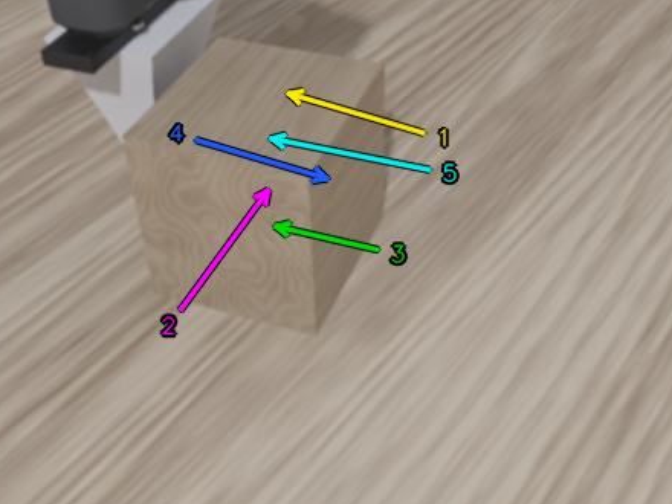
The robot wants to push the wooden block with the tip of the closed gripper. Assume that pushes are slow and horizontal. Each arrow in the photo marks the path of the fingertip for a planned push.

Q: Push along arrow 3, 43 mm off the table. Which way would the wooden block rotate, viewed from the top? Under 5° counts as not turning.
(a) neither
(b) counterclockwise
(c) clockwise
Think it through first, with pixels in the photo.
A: The push goes from [377, 249] to [275, 226].
In the photo, it goes mostly left.
The center of mass is at [266, 181]. Projected to the push's height, it's at [264, 158].
The push's line passes below the center of mass.
Pushing left, below the center of mass, turns it clockwise.
Answer: c
